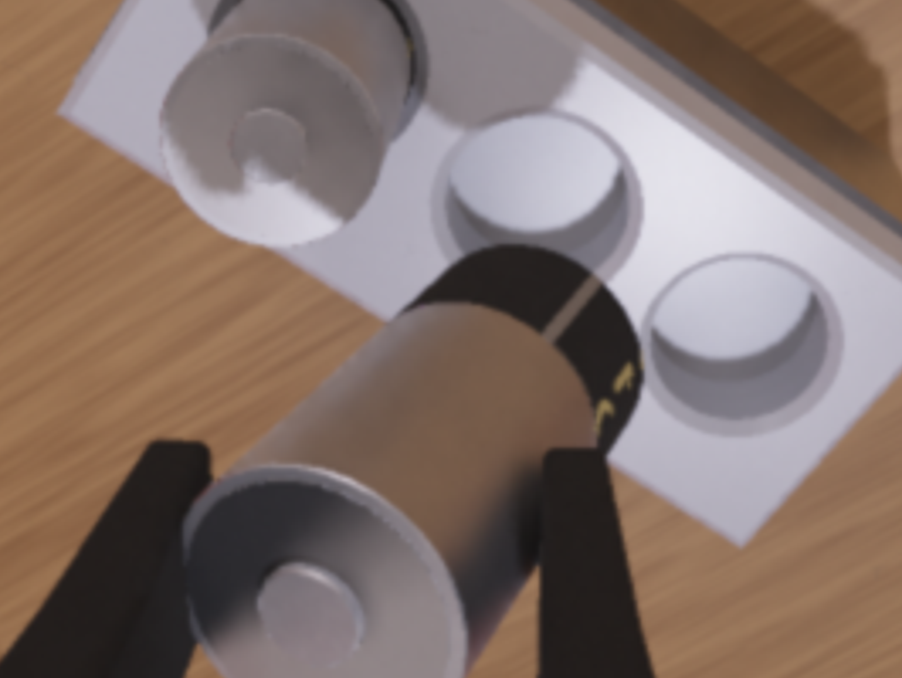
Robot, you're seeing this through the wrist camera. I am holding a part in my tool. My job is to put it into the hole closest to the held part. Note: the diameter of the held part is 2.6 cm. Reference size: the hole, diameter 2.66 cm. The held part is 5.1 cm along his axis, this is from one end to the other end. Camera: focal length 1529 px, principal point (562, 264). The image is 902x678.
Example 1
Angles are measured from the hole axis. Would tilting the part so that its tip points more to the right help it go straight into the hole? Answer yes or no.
no
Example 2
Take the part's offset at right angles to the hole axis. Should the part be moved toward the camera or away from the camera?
away from the camera
